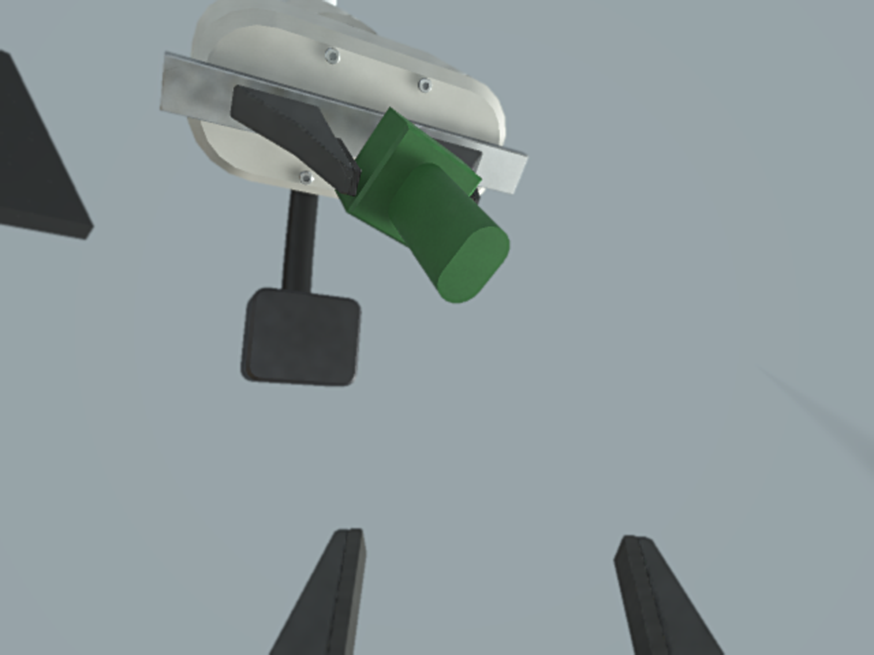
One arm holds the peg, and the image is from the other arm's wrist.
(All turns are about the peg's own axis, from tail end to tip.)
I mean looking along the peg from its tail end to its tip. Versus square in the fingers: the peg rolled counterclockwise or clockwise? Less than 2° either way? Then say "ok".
Counterclockwise

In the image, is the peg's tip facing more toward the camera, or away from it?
Toward

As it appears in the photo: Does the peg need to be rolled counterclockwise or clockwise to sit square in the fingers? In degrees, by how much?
19° counterclockwise
